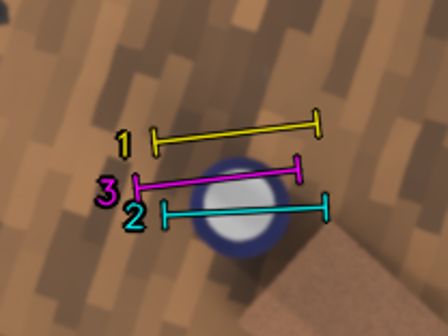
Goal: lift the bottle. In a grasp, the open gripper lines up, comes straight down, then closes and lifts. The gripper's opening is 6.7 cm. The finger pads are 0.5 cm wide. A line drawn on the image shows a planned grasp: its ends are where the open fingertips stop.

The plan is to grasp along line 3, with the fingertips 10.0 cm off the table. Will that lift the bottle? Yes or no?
No
